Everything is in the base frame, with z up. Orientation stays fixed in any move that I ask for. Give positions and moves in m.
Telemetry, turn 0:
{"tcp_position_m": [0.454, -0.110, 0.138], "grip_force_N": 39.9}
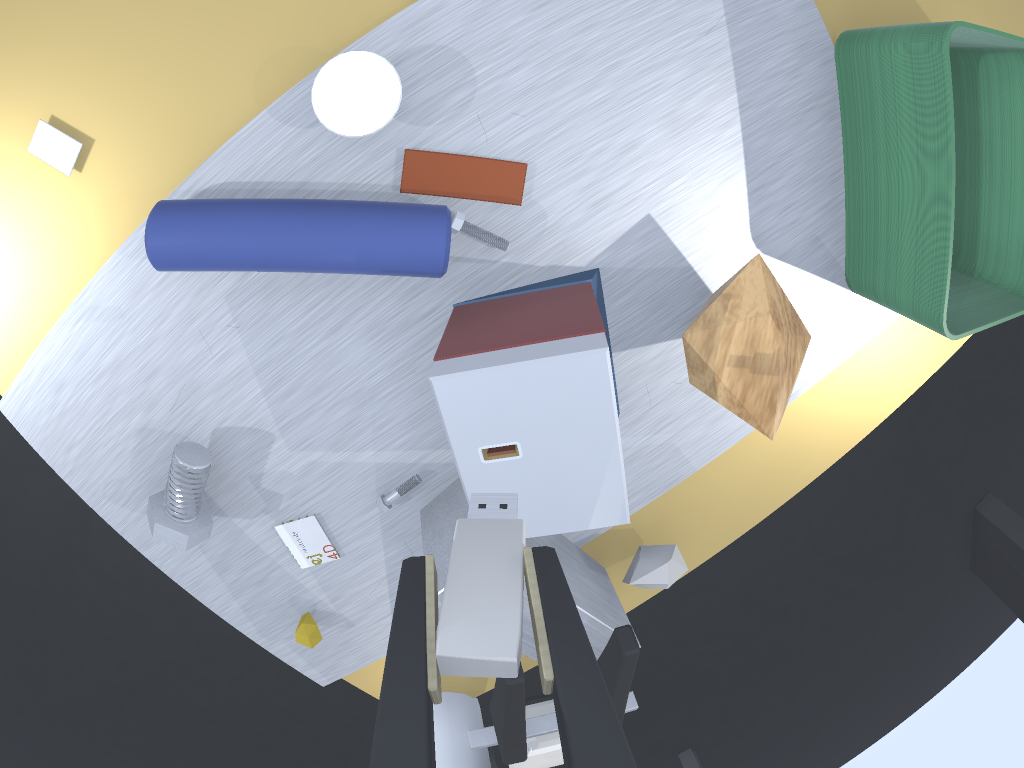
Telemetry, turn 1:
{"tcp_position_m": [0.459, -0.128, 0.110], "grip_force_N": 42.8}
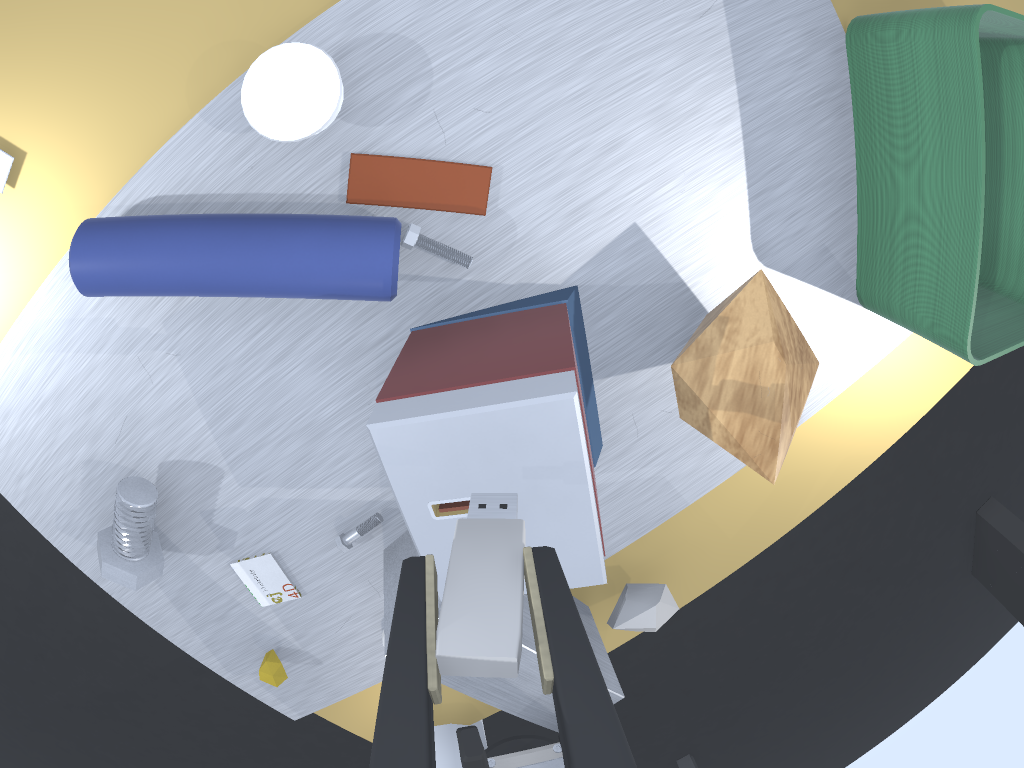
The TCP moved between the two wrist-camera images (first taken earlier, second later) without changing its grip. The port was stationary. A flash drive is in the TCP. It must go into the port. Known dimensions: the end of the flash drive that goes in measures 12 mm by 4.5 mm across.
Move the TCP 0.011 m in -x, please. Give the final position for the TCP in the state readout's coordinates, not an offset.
[0.448, -0.128, 0.110]
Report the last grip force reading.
42.8 N
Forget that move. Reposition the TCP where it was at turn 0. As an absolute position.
[0.454, -0.110, 0.138]
